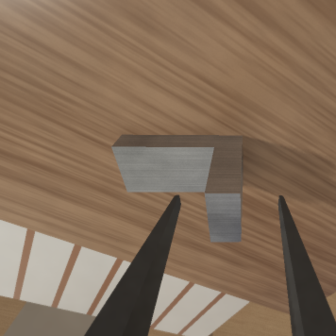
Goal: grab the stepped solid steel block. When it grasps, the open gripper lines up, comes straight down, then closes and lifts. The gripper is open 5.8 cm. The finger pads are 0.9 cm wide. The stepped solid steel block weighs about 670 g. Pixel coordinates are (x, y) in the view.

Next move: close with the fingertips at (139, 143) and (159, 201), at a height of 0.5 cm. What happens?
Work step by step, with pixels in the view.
Way in: a finger hits the stepped solid steel block at (129, 151).
Answer: A finger hits the stepped solid steel block on the way in.
